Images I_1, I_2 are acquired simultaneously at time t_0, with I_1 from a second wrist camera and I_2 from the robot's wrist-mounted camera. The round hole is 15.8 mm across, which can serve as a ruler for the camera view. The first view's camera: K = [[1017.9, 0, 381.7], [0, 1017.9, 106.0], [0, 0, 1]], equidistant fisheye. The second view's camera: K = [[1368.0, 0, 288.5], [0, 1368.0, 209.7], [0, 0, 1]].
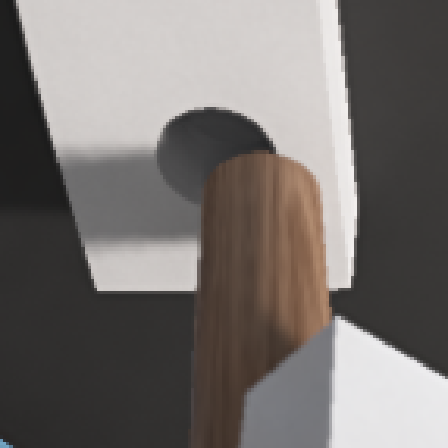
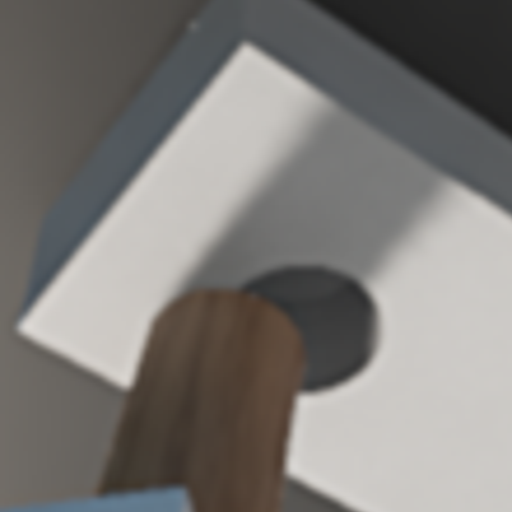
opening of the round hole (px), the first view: (216, 160)
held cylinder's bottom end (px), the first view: (261, 198)
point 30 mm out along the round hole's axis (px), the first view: (170, 325)
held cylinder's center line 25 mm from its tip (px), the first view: (263, 351)
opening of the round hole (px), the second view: (301, 332)
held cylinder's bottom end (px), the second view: (224, 351)
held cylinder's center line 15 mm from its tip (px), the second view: (197, 465)
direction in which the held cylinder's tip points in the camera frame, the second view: [0.11, -0.56, 0.82]
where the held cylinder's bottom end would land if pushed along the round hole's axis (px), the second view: (224, 343)
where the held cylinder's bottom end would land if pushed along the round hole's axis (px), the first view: (262, 192)
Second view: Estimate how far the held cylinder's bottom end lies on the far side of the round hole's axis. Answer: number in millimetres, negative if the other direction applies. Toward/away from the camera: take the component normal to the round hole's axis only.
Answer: +1.0
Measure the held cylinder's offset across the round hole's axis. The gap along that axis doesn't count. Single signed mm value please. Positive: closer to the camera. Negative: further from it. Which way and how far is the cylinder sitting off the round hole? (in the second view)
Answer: -1.0
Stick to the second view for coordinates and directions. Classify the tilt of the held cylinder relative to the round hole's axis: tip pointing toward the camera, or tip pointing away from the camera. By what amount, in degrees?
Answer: toward, 2°
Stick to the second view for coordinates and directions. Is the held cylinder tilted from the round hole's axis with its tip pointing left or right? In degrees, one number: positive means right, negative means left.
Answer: +9
